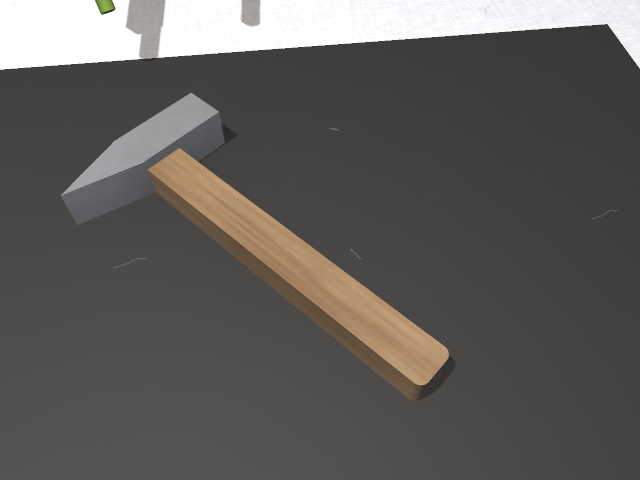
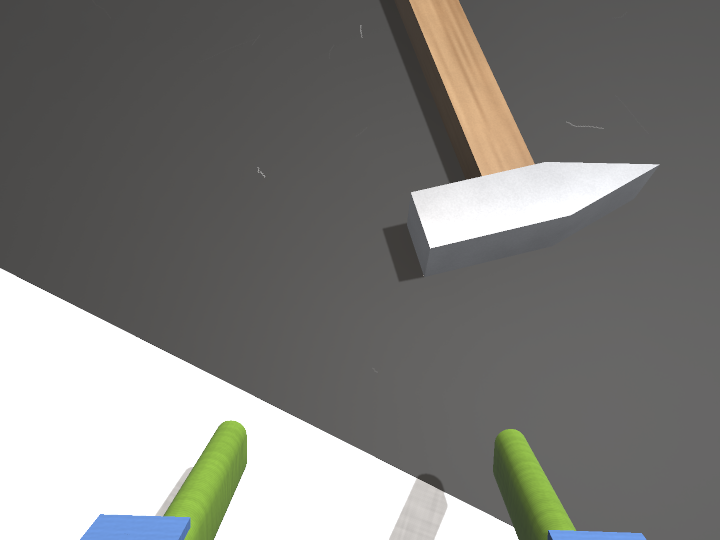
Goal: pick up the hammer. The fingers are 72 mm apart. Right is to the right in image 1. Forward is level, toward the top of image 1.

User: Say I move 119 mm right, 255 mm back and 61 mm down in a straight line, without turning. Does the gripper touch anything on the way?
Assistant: Yes
